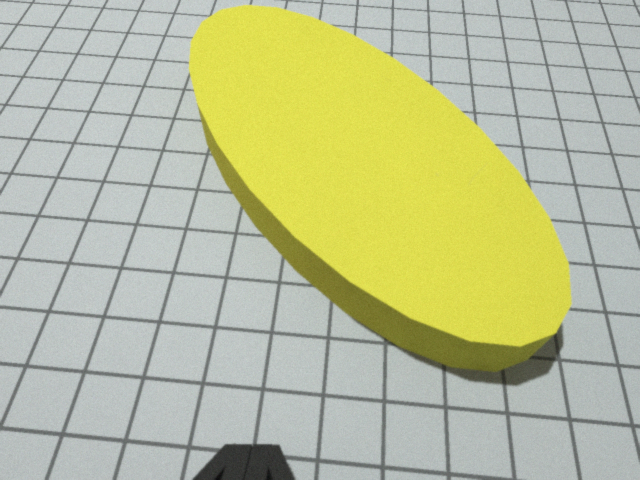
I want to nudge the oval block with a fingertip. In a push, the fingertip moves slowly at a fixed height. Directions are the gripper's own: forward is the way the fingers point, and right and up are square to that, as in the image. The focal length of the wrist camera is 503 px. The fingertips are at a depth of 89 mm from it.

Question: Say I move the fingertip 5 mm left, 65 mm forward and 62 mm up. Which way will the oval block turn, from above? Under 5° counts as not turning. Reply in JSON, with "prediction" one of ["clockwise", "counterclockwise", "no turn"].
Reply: {"prediction": "clockwise"}

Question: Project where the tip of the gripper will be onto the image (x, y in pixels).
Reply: [259, 102]

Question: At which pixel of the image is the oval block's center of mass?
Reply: [349, 156]

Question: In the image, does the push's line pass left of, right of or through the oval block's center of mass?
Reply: Left of it
